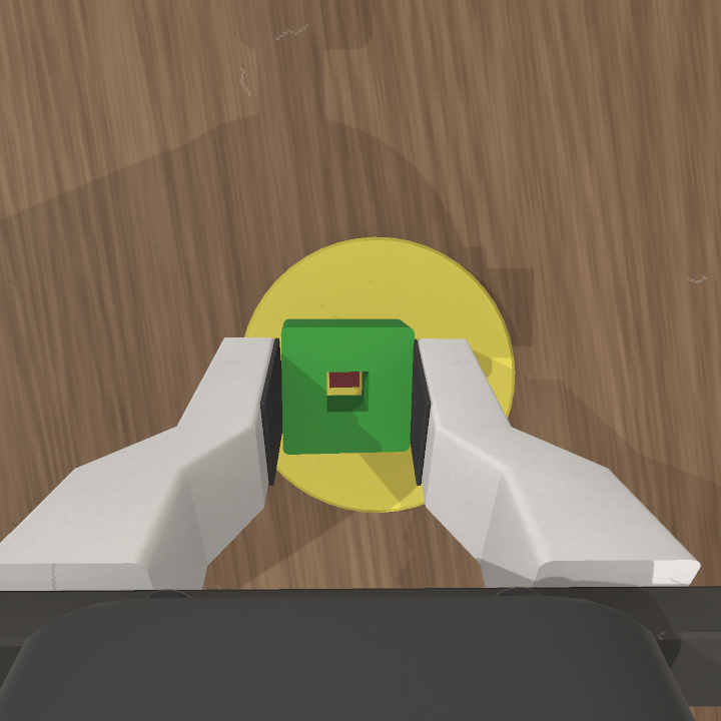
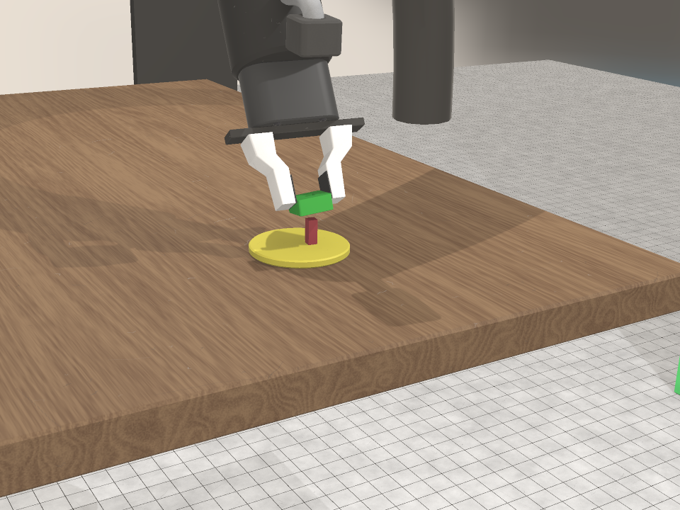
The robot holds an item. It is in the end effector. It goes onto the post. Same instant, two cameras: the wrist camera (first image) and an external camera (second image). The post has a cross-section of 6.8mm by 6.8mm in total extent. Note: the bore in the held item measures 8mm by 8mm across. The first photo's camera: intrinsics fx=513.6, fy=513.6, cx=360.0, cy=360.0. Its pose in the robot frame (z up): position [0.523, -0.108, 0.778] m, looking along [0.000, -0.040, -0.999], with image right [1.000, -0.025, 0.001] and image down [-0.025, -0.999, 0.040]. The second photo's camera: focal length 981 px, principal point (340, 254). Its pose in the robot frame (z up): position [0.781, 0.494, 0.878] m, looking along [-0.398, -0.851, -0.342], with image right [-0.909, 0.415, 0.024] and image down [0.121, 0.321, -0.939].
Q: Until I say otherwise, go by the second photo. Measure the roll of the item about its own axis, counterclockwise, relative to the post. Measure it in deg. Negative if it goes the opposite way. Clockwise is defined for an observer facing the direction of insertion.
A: -2
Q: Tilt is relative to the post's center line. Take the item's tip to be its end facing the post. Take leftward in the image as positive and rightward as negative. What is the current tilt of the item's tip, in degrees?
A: -10°
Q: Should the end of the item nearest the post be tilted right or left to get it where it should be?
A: left
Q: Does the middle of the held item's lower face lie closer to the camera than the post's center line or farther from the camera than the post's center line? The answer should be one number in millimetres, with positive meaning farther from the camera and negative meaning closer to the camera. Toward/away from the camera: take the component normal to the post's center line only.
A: 1
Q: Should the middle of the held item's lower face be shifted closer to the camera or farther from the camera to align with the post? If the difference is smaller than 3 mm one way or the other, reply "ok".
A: ok
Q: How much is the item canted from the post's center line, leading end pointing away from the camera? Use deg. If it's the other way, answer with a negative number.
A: -7
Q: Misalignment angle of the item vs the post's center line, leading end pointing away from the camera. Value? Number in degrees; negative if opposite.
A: -7
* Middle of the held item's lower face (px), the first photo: (343, 377)
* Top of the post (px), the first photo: (344, 372)
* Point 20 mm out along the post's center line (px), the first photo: (340, 379)
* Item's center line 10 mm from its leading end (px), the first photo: (347, 389)
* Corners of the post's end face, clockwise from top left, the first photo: (328, 357), (358, 357), (359, 387), (329, 387)
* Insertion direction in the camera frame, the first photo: [0.00, -0.04, 1.00]
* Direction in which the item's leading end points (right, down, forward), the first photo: [-0.11, -0.22, 0.97]
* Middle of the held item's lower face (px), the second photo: (311, 211)
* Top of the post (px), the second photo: (311, 218)
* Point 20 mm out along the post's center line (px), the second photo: (311, 191)
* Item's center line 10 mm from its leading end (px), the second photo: (309, 197)
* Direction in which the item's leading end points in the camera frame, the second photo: [0.15, 0.96, 0.22]
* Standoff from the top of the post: 5 mm
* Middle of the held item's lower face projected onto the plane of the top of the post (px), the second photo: (311, 218)
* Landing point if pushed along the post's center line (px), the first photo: (344, 375)
